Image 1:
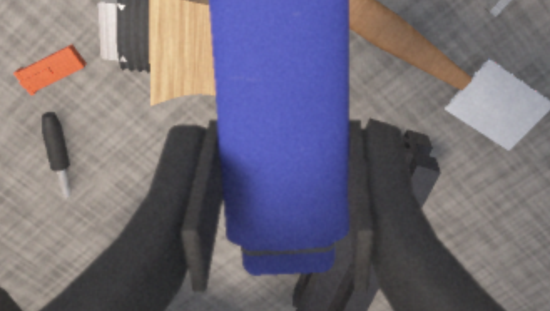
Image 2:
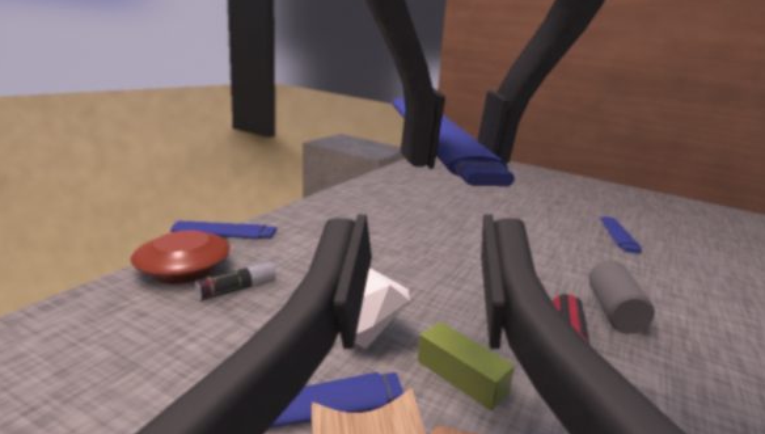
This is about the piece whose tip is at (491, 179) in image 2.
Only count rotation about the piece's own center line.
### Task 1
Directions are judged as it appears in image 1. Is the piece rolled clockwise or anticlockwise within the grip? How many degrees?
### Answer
3.5° anticlockwise
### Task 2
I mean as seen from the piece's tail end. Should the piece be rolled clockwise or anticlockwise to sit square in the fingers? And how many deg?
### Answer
3.5° clockwise
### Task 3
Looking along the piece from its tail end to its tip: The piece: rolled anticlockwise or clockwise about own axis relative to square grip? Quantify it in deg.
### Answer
3.5° anticlockwise
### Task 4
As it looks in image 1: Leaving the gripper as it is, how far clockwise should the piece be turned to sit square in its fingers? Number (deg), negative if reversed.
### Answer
3.5
